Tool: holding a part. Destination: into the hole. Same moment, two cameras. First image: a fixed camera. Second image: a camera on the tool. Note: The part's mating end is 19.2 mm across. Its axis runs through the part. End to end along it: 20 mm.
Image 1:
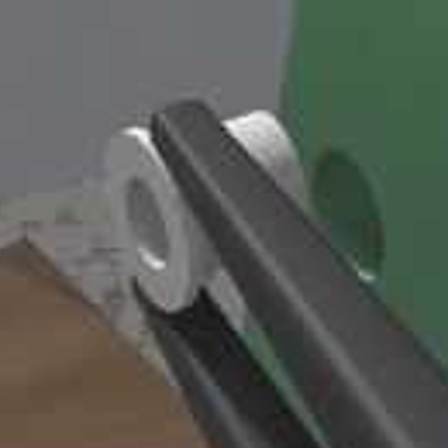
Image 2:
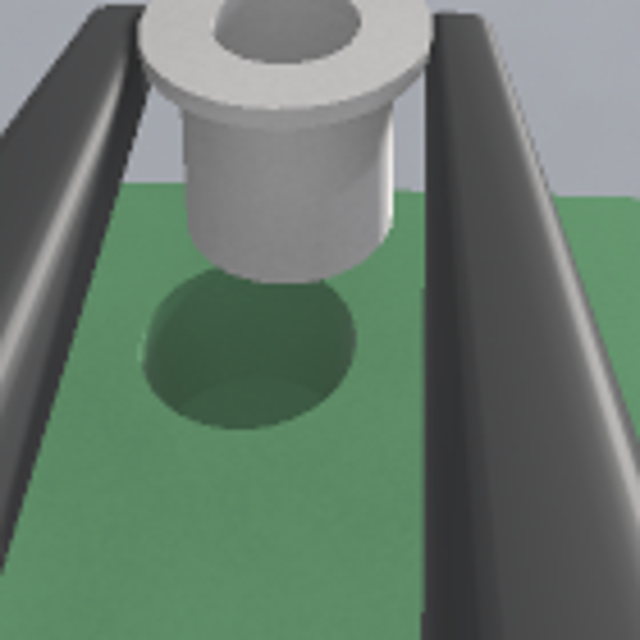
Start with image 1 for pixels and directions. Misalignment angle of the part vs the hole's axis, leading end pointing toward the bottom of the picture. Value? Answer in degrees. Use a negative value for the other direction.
+2
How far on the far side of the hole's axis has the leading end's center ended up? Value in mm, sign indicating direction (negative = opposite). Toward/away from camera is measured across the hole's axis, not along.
+2.4
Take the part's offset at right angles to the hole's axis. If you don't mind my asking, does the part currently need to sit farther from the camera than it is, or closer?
closer
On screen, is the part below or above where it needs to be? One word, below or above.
above
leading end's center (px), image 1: (275, 177)
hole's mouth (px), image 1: (348, 214)
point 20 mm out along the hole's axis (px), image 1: (225, 262)
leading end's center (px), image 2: (290, 211)
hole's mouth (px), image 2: (248, 339)
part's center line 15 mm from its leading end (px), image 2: (287, 74)
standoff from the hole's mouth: 7.5 mm
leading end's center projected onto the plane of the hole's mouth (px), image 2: (291, 274)
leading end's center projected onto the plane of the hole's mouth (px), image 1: (321, 160)
